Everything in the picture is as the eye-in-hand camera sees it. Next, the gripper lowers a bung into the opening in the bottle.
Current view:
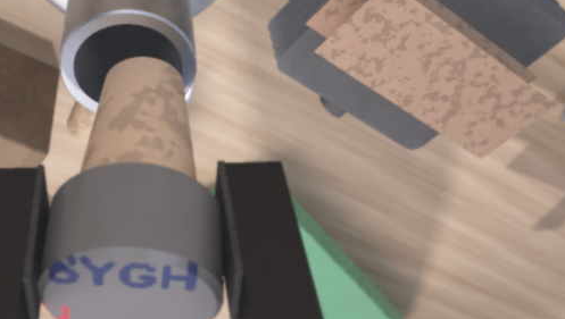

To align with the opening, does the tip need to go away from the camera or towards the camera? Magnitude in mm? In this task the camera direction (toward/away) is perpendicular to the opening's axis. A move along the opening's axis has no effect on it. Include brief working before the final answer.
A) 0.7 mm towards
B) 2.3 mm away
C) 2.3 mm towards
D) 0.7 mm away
Tip at [144, 86], opening at [127, 69]
Gap along the axis ≈ 1.8 mm
Pushed straight in, it lands at [144, 79]
Its miss has a component of 10.3 px away from the camera
Scale that way ≈ 4.47 px/mm
Offset = 10.3 / 4.47 = 2.3 mm
Final answer: C
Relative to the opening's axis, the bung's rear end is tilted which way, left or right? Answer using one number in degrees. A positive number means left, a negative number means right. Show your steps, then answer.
Tip at [144, 86]
30 mm back along its center line: [135, 229]
If it were straight, that would be at [144, 216]
The difference has a component of 9.8 px left
At about 6.87 px/mm, that's 9.8 / 6.87 = 1.4 mm
Its rear end leans asin(1.4 / 30) = 3° that way, so its tip points right
Final answer: 3
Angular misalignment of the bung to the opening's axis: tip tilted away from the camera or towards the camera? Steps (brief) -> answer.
If it were straight, the bung would be seen about 39° from end-on
It's seen about 45° from end-on
Its rear end leans 45 - 39 = 6° away from the camera, so its tip points towards the camera
Final answer: Towards
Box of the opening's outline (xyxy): [73, 24, 182, 110]
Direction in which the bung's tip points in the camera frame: [0.04, -0.73, 0.69]
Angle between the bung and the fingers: 10°
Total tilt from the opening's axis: 6°
